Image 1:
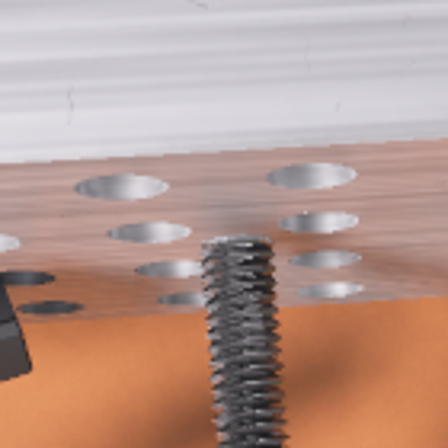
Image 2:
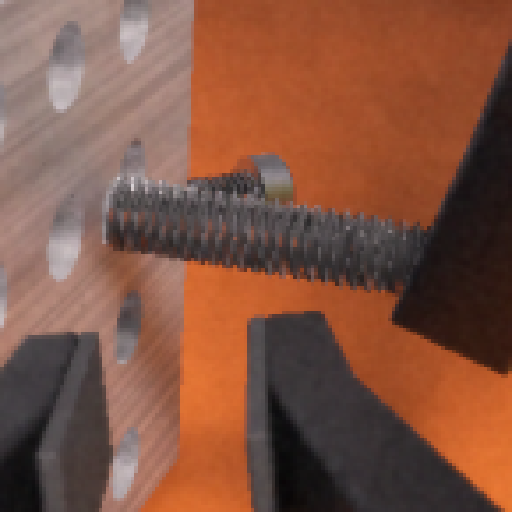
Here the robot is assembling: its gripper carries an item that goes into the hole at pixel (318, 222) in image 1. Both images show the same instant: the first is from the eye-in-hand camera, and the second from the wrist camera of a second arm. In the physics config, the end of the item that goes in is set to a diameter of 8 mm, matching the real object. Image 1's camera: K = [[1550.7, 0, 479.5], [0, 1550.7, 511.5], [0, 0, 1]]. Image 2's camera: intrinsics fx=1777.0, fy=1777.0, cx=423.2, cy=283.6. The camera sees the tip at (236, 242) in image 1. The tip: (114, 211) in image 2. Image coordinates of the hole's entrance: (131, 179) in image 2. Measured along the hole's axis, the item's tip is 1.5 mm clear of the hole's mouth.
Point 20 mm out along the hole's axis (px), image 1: (332, 412)
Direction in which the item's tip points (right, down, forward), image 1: [-0.09, -0.99, 0.05]
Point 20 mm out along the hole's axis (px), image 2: (311, 208)
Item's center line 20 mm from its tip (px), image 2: (303, 242)
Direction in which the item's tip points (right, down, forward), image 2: [-0.97, -0.16, 0.15]
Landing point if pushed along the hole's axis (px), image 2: (100, 208)
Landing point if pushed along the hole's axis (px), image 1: (235, 228)
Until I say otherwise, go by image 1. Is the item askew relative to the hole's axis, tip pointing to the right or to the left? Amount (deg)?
Left, 1°
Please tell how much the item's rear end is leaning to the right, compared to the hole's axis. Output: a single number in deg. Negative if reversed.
1
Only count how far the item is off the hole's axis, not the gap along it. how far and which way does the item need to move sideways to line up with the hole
8.7 mm right
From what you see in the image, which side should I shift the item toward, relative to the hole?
The right
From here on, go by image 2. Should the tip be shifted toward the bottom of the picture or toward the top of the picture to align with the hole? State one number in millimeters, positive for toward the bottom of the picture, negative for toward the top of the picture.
-3.6
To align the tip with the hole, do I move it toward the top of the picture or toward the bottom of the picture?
Up
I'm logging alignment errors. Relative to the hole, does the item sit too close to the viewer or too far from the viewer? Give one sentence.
It sits too close to the viewer.
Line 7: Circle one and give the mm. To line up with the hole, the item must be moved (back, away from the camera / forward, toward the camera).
Back, away from the camera, 7.9 mm
